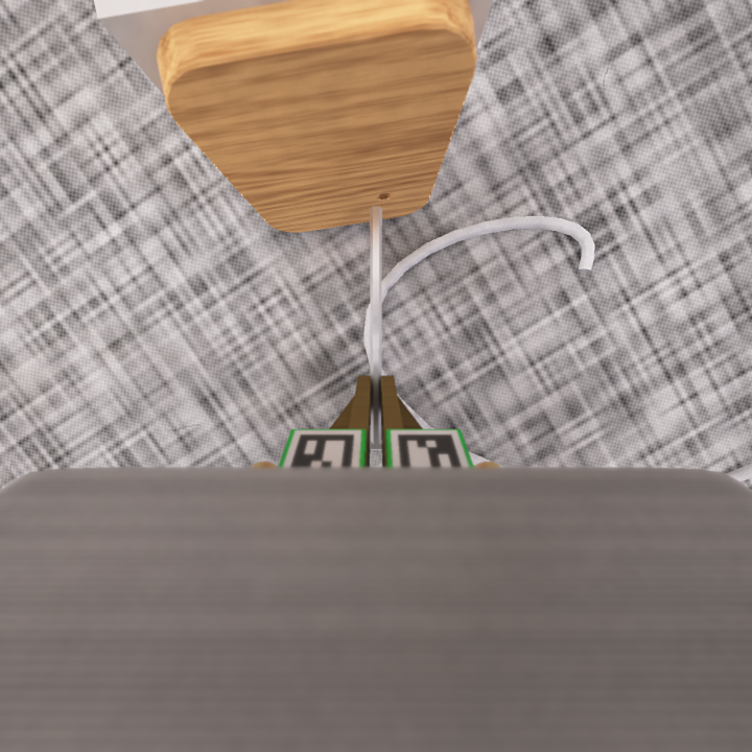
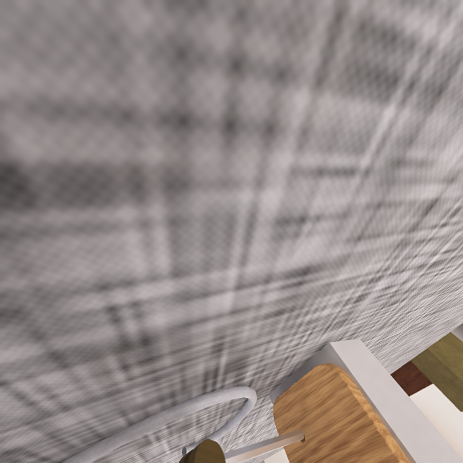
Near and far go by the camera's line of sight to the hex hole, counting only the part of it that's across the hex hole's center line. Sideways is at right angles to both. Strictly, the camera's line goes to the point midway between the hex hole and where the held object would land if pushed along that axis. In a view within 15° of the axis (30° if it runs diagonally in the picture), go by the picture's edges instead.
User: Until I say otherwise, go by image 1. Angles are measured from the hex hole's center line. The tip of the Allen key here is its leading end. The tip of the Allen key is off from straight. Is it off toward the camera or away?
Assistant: toward

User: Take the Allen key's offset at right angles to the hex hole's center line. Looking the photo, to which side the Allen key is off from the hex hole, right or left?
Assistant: Left

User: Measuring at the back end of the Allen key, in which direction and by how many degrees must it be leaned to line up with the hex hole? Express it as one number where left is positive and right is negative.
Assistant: -9°
